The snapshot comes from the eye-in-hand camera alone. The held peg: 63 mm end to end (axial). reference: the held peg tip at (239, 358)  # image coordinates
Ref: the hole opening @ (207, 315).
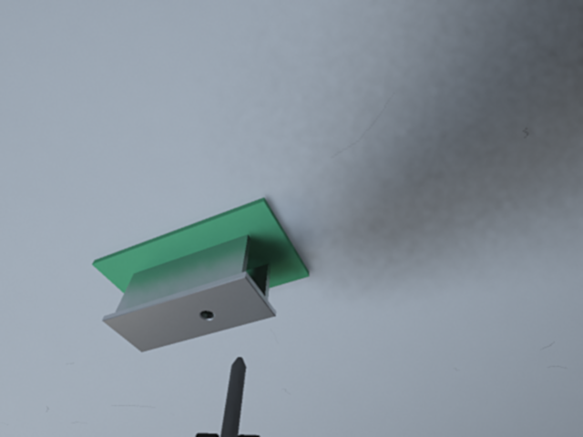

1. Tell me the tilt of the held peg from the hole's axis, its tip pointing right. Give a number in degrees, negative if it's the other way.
0
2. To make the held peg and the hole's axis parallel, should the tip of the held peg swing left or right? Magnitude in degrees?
0°
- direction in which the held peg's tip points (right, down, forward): [0.02, -0.62, 0.78]
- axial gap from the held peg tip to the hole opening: 26.3 mm
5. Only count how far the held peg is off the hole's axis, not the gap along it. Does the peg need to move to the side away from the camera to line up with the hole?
Yes
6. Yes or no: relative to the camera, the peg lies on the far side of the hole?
No
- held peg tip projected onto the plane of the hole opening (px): (247, 301)
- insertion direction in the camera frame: [0.02, -0.62, 0.78]
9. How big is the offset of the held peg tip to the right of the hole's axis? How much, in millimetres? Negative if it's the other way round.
16.0
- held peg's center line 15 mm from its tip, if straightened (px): (234, 399)
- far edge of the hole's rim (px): (206, 319)
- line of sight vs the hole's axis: 55°
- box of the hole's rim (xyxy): [200, 311, 213, 319]
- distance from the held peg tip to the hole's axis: 21.4 mm
